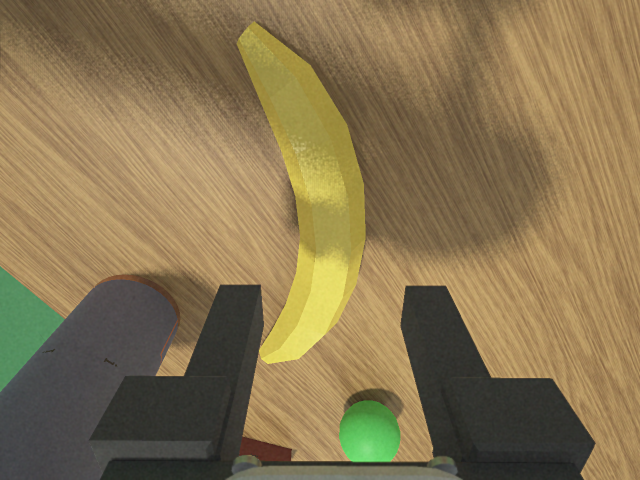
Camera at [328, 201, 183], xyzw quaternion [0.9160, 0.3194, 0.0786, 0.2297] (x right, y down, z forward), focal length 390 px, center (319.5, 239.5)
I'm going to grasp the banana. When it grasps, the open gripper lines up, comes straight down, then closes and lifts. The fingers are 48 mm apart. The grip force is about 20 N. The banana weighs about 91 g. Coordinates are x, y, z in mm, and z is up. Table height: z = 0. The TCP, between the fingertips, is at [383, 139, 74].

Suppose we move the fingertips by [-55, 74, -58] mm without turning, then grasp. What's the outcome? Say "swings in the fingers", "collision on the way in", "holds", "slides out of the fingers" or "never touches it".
never touches it

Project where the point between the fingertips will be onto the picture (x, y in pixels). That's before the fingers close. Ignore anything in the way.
[340, 3]

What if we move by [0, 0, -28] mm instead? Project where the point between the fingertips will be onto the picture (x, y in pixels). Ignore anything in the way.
[330, 261]

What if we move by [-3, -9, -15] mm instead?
[312, 290]

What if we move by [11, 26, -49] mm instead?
[385, 210]

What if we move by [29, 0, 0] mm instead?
[394, 343]
